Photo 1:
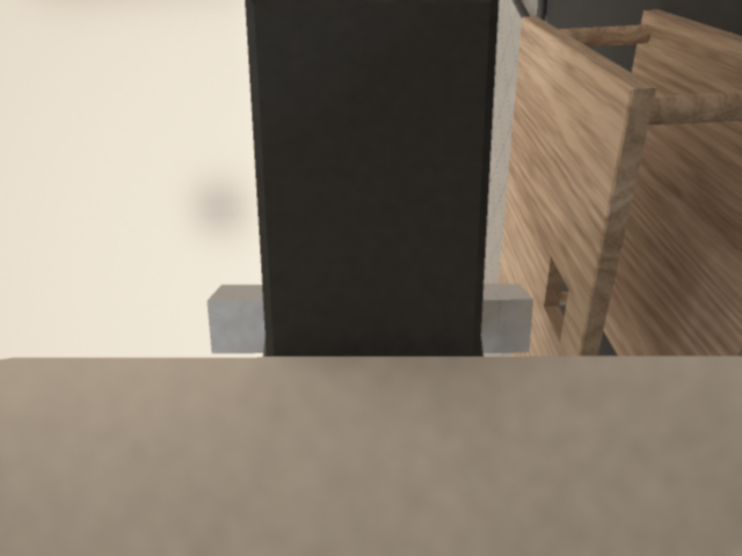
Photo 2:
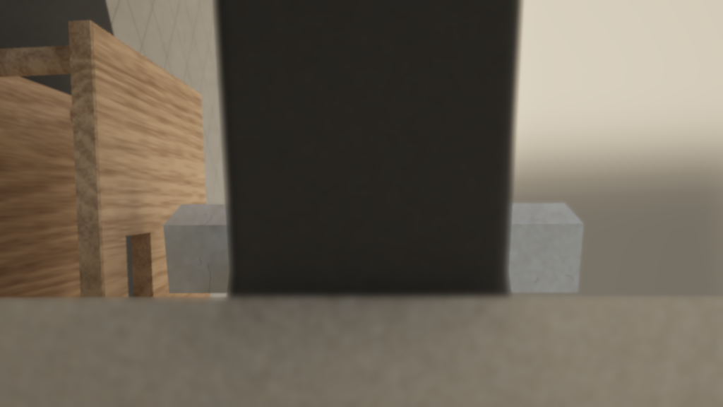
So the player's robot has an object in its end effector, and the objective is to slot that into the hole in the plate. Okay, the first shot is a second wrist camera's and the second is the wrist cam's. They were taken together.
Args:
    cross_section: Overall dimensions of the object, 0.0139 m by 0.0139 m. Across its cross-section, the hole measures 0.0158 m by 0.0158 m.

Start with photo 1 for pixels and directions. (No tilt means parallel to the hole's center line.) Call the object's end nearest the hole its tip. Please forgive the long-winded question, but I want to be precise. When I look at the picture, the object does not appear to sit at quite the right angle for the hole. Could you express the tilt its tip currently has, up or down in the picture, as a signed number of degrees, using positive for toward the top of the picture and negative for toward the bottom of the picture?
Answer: -2°
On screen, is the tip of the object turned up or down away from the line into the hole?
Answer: down
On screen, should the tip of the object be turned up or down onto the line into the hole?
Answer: up
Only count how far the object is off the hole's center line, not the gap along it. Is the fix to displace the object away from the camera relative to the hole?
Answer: No
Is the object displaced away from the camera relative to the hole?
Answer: Yes
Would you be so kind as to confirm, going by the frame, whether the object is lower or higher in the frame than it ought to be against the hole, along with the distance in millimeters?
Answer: Lower, 4 mm
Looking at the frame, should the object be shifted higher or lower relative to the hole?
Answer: Higher
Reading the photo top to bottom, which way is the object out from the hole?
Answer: Toward the bottom
